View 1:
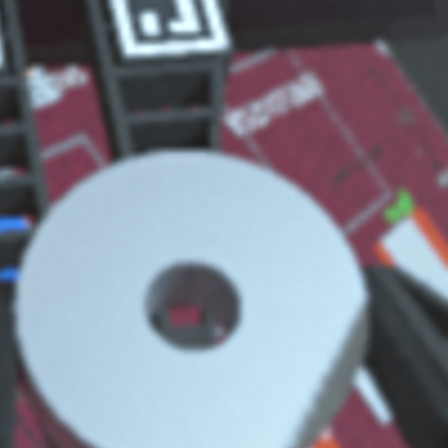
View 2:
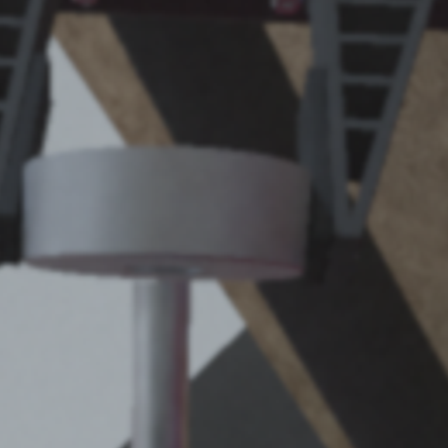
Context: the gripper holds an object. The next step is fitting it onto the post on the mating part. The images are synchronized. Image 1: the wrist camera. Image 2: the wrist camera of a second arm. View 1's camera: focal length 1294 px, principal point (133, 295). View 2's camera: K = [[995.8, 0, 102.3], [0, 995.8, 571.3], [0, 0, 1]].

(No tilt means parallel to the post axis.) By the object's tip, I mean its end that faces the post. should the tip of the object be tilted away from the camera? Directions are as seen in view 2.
yes
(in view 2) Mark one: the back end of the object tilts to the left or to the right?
right
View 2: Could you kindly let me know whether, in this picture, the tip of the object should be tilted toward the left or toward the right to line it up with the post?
The tip should be tilted toward the right.
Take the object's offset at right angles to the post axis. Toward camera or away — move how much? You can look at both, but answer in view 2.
1 mm away from the camera.
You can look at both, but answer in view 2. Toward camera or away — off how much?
1 mm toward the camera.
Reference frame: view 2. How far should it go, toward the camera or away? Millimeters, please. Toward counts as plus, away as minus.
-1 mm
